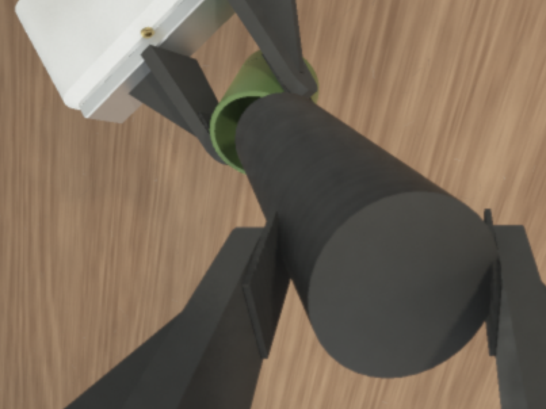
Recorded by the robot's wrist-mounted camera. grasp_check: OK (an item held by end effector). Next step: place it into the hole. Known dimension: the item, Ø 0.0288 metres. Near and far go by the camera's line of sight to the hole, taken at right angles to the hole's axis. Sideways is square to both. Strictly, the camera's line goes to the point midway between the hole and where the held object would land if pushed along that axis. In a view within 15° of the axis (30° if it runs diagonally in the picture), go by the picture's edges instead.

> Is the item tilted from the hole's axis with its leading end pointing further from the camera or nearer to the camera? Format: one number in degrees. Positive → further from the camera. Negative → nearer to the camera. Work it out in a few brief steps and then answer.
Leading end at (285, 140)
50 mm back along its center line: (321, 183)
If it were straight, that would be at (256, 232)
The difference has a component of 59.2 px nearer to the camera
At about 3.71 px/mm, that's 59.2 / 3.71 = 16.0 mm
Its tail end leans asin(16.0 / 50) = 19° that way, so its leading end points further from the camera
Answer: 19
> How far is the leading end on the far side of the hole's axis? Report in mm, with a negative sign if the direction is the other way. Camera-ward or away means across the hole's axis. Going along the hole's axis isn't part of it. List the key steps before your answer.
Leading end at (285, 140), hole at (258, 136)
Gap along the axis ≈ 28.8 mm
Pushed straight in, it lands at (296, 105)
Its miss has a component of 42.9 px nearer to the camera
Scale that way ≈ 2.63 px/mm
Offset = 42.9 / 2.63 = 16.3 mm
Answer: -16.3
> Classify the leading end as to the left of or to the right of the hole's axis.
right
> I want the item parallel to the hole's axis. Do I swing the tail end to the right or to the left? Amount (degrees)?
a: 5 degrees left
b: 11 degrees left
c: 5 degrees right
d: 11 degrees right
b
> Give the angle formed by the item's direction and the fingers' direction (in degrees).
27 degrees
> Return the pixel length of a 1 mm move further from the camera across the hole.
2.5
